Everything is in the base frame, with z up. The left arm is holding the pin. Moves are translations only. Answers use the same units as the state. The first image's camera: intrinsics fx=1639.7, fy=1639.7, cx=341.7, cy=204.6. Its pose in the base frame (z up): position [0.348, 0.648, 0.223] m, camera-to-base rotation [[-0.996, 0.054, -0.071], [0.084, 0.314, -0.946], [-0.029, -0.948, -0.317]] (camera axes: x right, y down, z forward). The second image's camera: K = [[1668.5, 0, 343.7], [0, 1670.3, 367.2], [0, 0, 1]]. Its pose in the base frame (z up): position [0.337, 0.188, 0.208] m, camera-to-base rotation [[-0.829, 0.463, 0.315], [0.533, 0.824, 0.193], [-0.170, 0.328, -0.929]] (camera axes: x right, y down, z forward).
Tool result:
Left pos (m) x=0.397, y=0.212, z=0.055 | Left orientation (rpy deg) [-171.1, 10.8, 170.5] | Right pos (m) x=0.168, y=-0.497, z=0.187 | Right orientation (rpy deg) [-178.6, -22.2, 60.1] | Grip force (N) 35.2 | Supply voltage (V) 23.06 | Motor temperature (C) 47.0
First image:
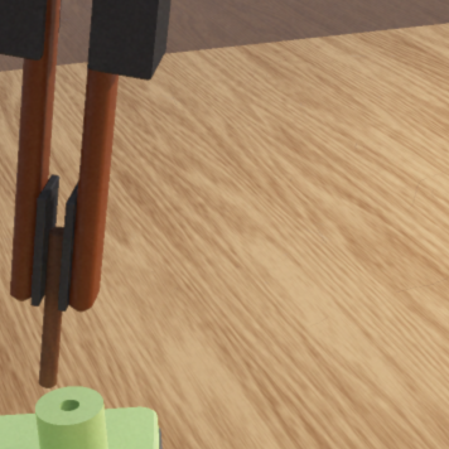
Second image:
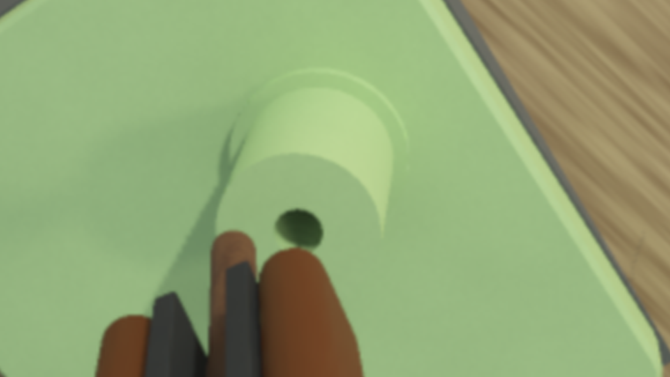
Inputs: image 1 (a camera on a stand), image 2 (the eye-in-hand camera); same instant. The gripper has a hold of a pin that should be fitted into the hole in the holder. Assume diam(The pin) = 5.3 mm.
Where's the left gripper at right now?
x=0.397, y=0.212, z=0.055
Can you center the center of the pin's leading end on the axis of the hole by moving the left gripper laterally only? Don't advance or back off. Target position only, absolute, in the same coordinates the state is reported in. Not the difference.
x=0.391, y=0.216, z=0.054
